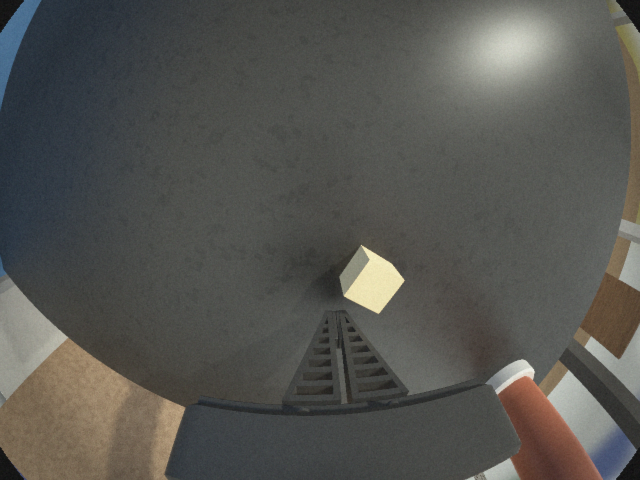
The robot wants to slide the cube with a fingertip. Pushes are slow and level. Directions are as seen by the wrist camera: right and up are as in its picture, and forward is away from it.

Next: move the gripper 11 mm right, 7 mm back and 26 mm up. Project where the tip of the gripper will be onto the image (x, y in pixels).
(355, 275)

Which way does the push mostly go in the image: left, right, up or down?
up

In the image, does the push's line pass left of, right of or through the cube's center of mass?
Left of it

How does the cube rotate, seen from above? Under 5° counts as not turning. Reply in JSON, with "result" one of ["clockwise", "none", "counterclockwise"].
{"result": "clockwise"}

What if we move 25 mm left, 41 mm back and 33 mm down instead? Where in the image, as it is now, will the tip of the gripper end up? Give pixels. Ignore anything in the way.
(287, 401)

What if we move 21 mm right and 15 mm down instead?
(368, 336)

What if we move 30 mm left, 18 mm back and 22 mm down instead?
(283, 360)
